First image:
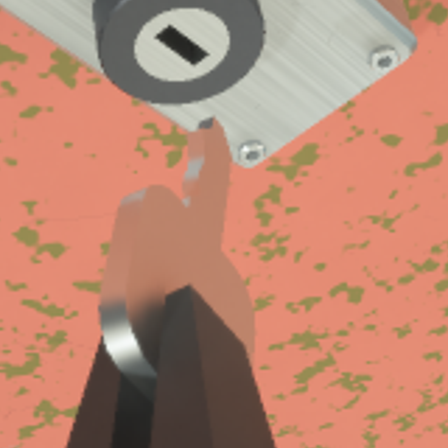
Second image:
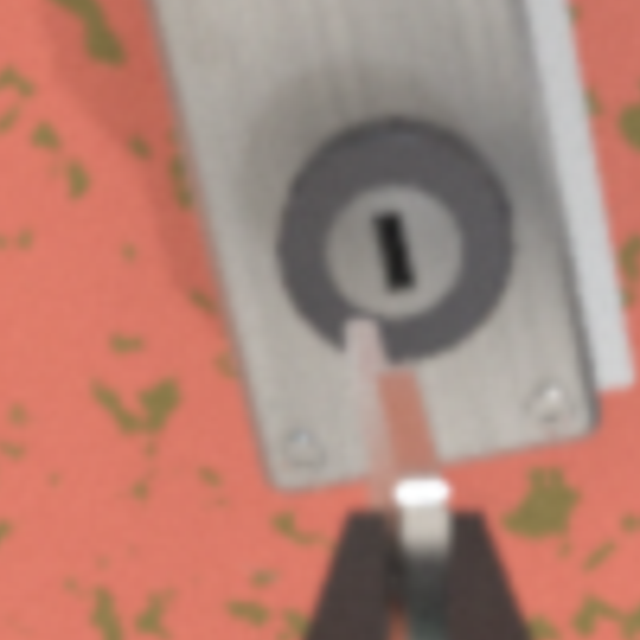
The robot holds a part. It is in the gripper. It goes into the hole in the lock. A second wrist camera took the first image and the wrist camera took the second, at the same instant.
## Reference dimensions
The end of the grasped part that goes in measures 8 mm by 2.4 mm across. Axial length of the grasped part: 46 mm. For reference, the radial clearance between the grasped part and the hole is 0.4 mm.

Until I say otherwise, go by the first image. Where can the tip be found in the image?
(211, 125)

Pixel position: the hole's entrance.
(182, 45)

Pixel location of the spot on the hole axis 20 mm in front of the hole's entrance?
(202, 144)

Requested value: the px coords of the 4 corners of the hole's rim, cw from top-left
(153, 37), (169, 23), (209, 53), (194, 66)

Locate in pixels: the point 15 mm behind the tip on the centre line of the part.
(200, 202)

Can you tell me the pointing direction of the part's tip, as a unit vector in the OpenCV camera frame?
[0.11, -0.73, 0.67]

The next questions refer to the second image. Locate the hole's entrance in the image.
(394, 252)

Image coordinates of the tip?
(358, 340)

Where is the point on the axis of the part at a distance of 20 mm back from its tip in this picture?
(384, 453)

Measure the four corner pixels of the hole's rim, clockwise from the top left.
(370, 215), (400, 209), (417, 288), (388, 294)

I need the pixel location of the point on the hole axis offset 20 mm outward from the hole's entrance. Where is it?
(389, 310)

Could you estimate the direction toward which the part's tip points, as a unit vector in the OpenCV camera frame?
[-0.07, -0.57, 0.82]

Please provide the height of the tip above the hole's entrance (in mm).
20.5

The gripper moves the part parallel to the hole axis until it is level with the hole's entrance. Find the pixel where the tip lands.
(365, 278)

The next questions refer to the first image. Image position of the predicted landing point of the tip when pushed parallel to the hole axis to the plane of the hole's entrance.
(189, 23)

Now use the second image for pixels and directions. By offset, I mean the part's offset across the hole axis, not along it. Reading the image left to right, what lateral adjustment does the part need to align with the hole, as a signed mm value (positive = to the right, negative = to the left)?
+2.7 mm

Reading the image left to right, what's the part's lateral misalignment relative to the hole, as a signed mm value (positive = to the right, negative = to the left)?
-2.7 mm

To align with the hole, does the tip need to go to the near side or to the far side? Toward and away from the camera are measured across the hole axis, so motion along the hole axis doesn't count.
Near side

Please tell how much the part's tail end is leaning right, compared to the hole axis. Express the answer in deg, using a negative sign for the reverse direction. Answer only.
+10

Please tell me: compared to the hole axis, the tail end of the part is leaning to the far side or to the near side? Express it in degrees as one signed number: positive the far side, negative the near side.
+11

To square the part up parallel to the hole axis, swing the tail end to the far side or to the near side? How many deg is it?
11° to the near side

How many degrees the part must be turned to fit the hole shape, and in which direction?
11° counterclockwise
